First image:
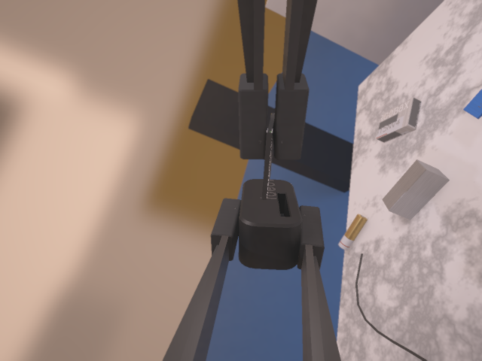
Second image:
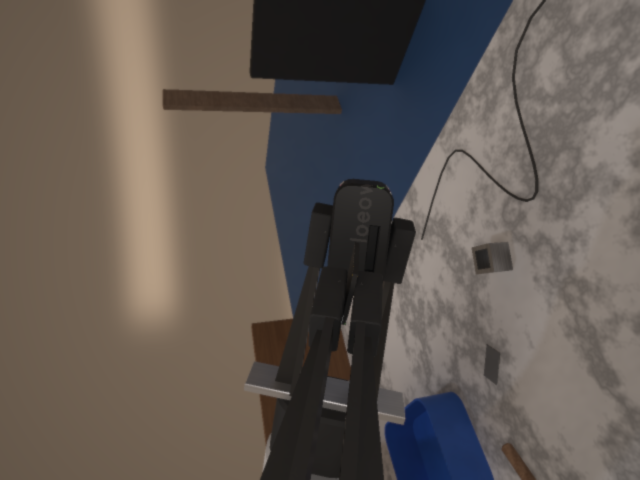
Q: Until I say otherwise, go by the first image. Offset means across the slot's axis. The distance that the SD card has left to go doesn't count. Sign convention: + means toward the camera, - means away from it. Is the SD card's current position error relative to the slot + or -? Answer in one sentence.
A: The error is +.

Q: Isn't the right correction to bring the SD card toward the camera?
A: No

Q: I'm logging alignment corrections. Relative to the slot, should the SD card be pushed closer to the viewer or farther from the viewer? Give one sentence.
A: It should be pushed farther from the viewer.

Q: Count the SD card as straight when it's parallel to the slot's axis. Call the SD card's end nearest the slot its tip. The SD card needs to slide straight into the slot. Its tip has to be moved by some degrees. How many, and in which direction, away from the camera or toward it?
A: 8 degrees, toward the camera.

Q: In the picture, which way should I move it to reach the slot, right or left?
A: right

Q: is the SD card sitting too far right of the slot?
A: no

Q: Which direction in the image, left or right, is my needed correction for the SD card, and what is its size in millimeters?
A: Right, 9 mm

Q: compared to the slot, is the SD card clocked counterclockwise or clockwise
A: clockwise

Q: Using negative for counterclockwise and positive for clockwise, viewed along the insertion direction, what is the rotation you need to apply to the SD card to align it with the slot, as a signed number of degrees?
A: -6°

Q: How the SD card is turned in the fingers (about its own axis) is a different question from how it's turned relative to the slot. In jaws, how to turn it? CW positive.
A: -6°

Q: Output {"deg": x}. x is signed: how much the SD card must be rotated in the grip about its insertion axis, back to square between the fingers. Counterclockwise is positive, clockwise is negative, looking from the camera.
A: {"deg": 6}
